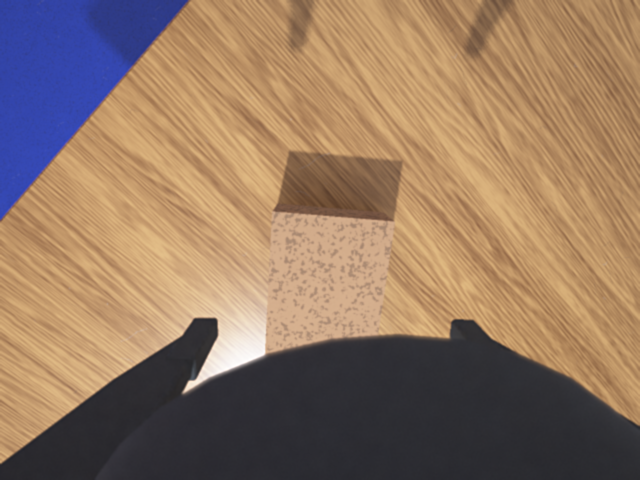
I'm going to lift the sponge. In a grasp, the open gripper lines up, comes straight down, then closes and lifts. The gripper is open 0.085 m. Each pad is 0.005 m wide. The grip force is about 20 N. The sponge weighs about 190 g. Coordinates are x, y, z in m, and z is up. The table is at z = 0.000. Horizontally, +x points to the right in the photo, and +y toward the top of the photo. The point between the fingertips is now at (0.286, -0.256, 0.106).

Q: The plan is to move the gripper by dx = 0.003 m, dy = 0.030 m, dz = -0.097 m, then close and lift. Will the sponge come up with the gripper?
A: No

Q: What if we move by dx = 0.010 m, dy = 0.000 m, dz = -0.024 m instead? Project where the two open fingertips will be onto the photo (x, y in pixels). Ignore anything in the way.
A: (256, 298) and (448, 299)

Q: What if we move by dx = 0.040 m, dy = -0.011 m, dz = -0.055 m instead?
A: (323, 290) and (478, 291)

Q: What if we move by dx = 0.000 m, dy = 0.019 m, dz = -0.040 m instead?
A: (238, 246) and (418, 249)

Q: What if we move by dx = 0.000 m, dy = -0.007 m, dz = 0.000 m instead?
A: (220, 344) and (447, 345)

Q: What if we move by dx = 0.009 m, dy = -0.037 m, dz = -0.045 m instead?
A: (265, 345) and (424, 345)

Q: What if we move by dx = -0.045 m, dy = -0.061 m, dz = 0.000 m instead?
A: (119, 462) and (327, 461)

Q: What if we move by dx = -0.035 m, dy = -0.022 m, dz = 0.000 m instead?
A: (131, 381) and (355, 381)

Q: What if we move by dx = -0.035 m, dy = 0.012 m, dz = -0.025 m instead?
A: (150, 272) and (349, 275)
